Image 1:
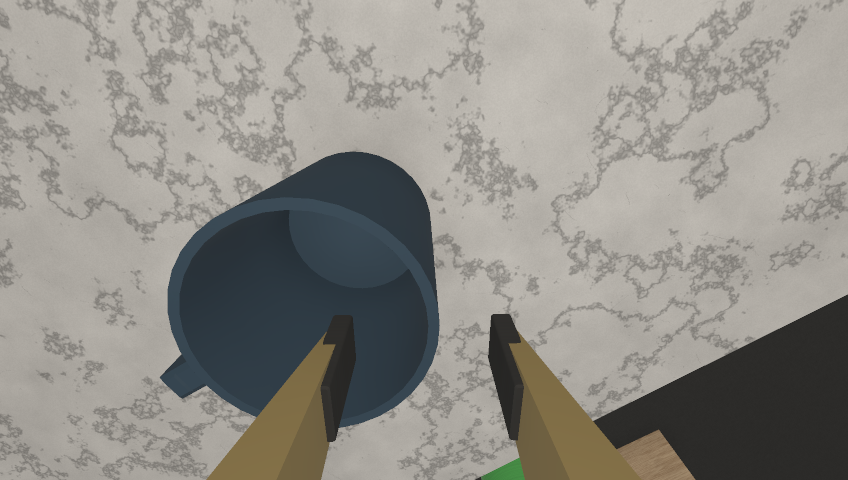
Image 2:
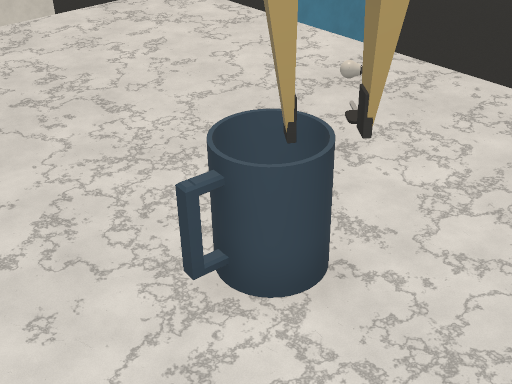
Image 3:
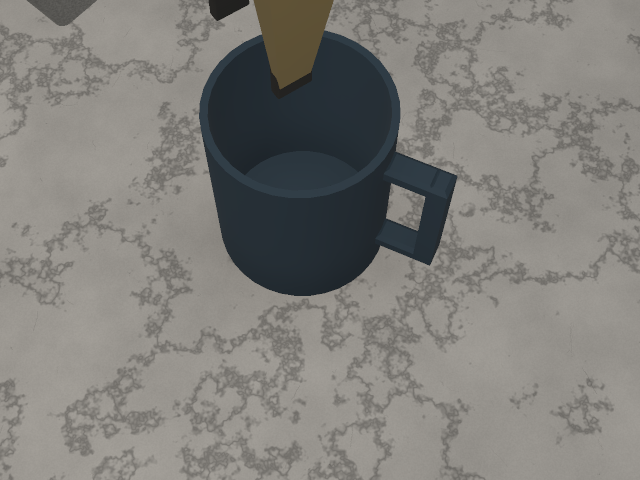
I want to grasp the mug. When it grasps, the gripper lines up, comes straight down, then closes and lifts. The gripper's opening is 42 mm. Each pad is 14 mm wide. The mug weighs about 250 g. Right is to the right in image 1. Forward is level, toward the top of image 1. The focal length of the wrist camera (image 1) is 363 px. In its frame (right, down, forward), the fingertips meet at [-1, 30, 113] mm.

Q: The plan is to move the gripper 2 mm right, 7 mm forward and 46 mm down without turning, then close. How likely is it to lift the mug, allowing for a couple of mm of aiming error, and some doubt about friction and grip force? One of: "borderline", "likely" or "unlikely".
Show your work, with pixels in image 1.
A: Open fingertips: [377, 257] and [476, 257]
Their height above the table: 54 mm
Way in: clear.
The fingers overlap it by 47 mm from their tips.
Width at the pads: 4 mm
Once gripped, the pads press on it head-on.
Weight: about 250 g
Center of mass: [332, 261], 44 mm horizontally from the middle of where it's gripped
The pads can hold that.
Answer: likely

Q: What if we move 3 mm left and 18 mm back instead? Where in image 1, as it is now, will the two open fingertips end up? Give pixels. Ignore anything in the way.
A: [347, 383] and [475, 381]

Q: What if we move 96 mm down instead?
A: [384, 234] and [458, 233]

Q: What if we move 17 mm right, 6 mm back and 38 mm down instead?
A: [412, 294] and [512, 294]
